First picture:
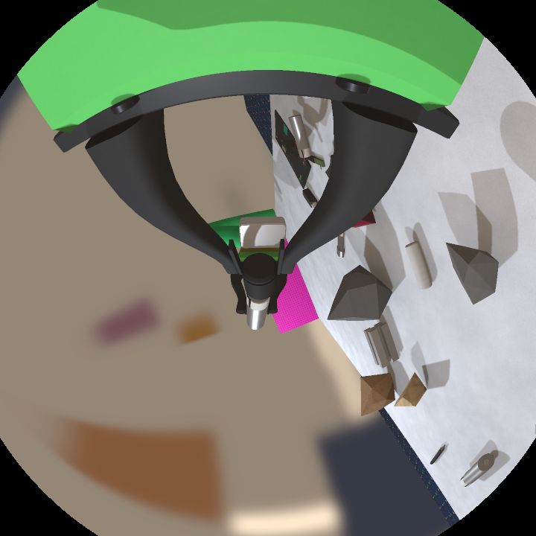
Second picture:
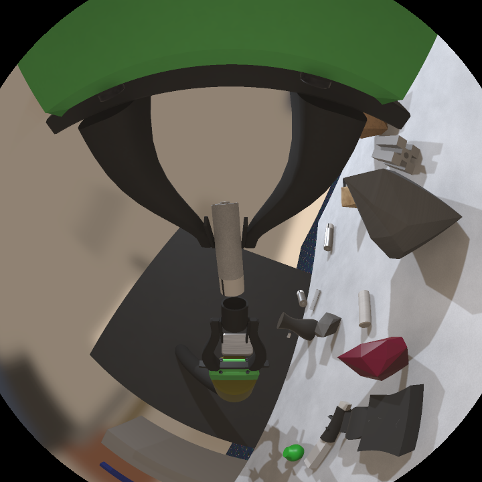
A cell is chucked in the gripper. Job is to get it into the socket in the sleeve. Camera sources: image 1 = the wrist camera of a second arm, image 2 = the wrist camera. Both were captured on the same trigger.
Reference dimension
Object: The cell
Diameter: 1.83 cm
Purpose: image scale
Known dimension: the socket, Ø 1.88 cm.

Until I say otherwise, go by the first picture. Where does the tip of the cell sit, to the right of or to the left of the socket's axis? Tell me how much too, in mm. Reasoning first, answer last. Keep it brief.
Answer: Tip at [258, 292], socket at [260, 285]
Gap along the axis ≈ 11.8 mm
Pushed straight in, it lands at [257, 284]
Its miss has a component of 2.3 px to the left
Scale that way ≈ 1.44 px/mm
Offset = 2.3 / 1.44 = 1.6 mm
Answer: 1.6 mm left
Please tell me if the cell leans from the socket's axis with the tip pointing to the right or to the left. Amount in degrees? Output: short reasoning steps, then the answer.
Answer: Tip at [258, 292]
50 mm back along its center line: [256, 316]
If it were straight, that would be at [260, 316]
The difference has a component of 4.6 px to the left
At about 1.03 px/mm, that's 4.6 / 1.03 = 4.5 mm
Its back end leans asin(4.5 / 50) = 5° that way, so its tip points to the right
Answer: 5° right
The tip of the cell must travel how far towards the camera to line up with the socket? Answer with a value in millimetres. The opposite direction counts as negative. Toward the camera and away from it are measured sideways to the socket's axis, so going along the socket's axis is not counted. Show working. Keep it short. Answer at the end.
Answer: The first picture: tip at [258, 292], socket at [260, 285]
The second picture: tip at [232, 290], socket at [234, 303]
Let g be the gap along the axis, d the offset away from the first picture's camera, and s the offset to the right in the first picture
s ≈ -1.6 mm
In the first picture it looks 5.0 mm out along the axis: 0.5 g - 0.87 d - 0.01 s = 5.0
In the second picture it looks 9.4 mm out along the axis: 0.84 g - 0.54 d - 0.04 s = 9.4
Solving: g = 11.8 mm, d = 1.0 mm
Answer: 1.0
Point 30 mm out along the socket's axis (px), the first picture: [261, 303]
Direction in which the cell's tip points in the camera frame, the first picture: [0.09, -0.57, -0.82]
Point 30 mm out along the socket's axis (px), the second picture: [235, 268]
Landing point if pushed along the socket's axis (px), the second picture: [232, 303]
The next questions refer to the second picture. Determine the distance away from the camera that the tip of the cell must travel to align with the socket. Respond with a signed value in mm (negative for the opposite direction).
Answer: 0.9
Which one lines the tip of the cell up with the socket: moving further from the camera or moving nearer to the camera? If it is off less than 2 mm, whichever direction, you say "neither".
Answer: neither
